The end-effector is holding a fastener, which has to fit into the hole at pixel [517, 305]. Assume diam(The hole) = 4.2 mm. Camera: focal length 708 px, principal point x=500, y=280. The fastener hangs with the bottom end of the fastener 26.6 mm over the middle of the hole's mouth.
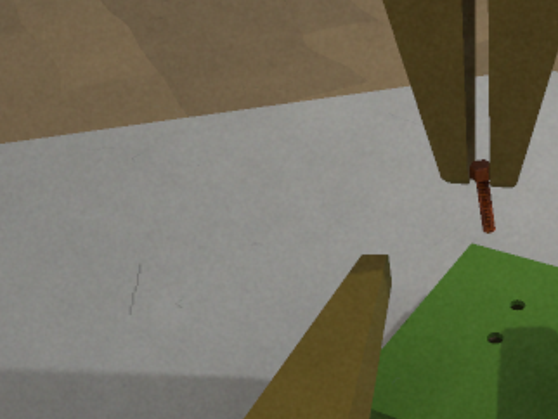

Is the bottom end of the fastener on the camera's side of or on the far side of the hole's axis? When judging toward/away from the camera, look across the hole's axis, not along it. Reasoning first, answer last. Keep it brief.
Tip at x=489, y=230, hole at x=517, y=305
Gap along the axis ≈ 26.6 mm
Pushed straight in, it lands at x=488, y=317
Its miss has a component of 12.6 px towards the camera
Scale that way ≈ 2.54 px/mm
Offset = 12.6 / 2.54 = 5.0 mm
=> camera's side
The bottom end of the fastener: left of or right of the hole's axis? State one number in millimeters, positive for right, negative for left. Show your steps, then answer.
Tip at x=489, y=230, hole at x=517, y=305
Gap along the axis ≈ 26.6 mm
Pushed straight in, it lands at x=488, y=317
Its miss has a component of 28.2 px left
Scale that way ≈ 3.9 px/mm
Offset = 28.2 / 3.9 = 7.2 mm
=> -7.2
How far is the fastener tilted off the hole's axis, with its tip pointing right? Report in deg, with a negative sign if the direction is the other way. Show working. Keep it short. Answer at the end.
Tip at x=489, y=230
10 mm back along its center line: x=483, y=192
If it were straight, that would be at x=489, y=192
The difference has a component of 5.3 px left
At about 4.51 px/mm, that's 5.3 / 4.51 = 1.2 mm
Its top leans asin(1.2 / 10) = 7° that way, so its tip points right
=> +7
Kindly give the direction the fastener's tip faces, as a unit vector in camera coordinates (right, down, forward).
[0.11, 0.79, 0.60]
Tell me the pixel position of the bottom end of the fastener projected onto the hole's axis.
x=520, y=218
